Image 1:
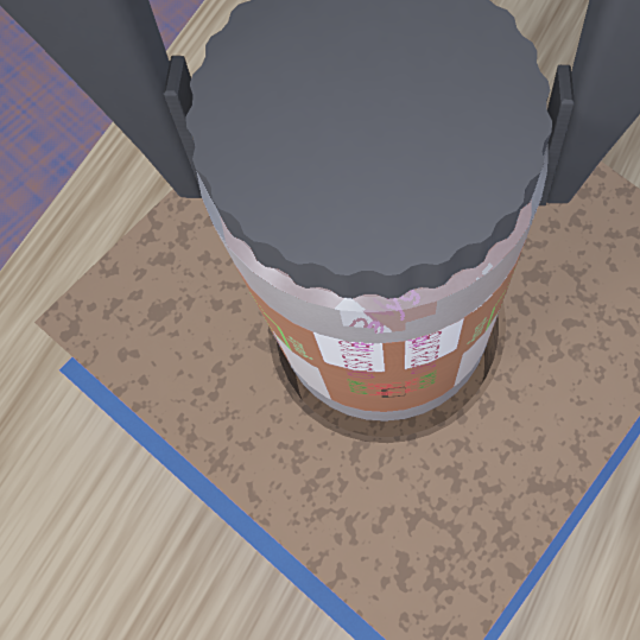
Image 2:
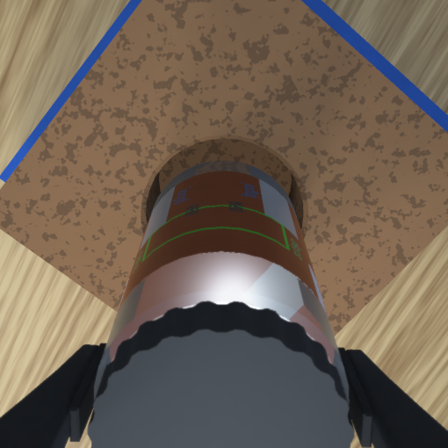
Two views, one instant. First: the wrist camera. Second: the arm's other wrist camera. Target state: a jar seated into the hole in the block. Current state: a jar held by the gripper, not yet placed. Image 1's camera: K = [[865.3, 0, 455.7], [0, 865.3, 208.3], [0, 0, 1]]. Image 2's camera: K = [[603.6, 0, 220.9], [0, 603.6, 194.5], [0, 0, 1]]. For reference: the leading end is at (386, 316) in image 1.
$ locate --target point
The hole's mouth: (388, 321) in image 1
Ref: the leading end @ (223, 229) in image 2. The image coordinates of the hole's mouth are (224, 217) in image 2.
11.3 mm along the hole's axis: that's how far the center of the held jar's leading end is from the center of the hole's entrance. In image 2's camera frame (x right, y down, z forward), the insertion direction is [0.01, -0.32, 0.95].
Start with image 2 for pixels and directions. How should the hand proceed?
It's lined up and straight, so push it straight in.
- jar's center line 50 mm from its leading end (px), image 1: (382, 261)
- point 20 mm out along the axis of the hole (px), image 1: (386, 303)
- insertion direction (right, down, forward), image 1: [-0.05, 0.38, 0.92]
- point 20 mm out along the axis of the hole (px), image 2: (224, 234)
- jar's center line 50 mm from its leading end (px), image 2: (222, 284)
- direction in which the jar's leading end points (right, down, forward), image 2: [0.01, -0.32, 0.95]
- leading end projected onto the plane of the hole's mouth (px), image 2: (223, 220)
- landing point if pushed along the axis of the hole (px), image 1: (386, 326)
